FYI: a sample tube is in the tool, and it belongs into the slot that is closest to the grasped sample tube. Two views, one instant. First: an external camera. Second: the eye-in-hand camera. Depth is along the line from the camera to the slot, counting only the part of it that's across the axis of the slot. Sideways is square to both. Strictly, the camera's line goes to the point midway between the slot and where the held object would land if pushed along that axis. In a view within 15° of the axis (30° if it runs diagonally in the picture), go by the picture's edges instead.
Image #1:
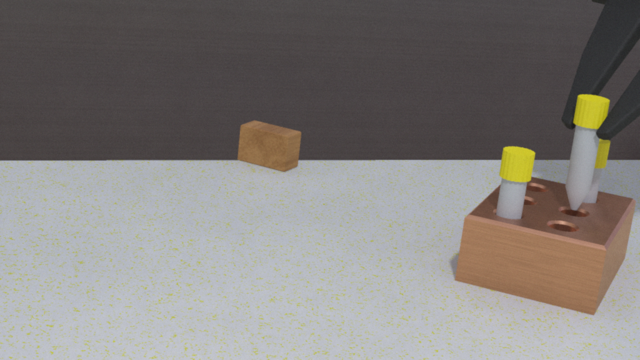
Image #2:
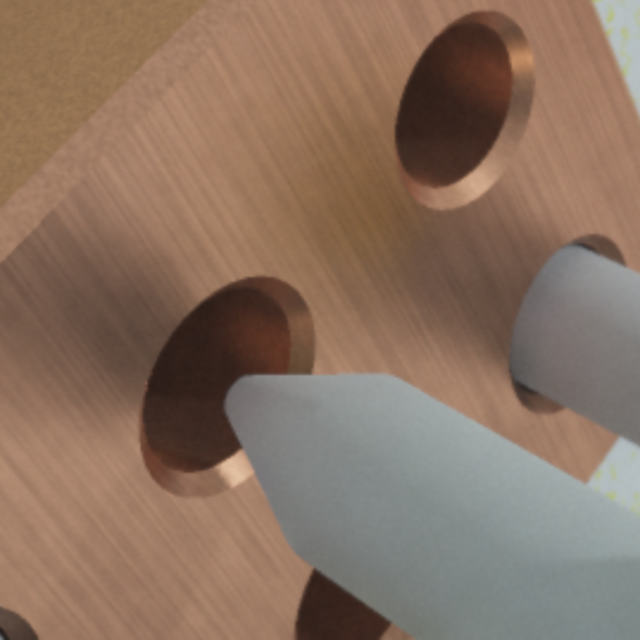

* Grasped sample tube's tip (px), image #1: [574, 209]
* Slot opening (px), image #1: [574, 211]
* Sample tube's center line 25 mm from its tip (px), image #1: [582, 160]
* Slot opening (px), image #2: [231, 386]
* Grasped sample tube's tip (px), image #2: [242, 397]
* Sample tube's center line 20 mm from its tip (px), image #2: [459, 535]
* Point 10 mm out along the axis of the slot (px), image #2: [331, 450]
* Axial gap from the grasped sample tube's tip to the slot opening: 1.1 mm
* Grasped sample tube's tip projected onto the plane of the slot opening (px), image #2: [231, 390]
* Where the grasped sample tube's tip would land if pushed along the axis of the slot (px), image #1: [573, 211]

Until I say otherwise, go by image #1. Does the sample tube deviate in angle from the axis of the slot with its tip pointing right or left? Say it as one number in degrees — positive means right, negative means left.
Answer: 0

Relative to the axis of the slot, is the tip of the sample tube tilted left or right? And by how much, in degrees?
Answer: 0 deg

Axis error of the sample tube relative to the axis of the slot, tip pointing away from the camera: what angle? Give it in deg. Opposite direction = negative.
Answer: 0
